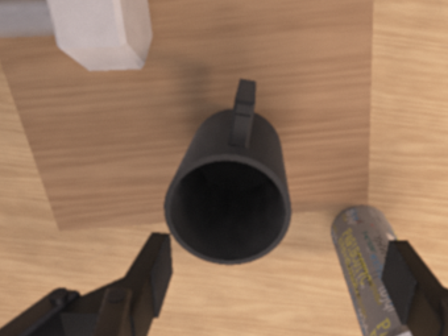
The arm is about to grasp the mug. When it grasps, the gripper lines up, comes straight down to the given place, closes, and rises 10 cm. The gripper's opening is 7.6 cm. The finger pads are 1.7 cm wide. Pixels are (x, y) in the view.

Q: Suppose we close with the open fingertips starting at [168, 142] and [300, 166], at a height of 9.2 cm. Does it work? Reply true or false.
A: false
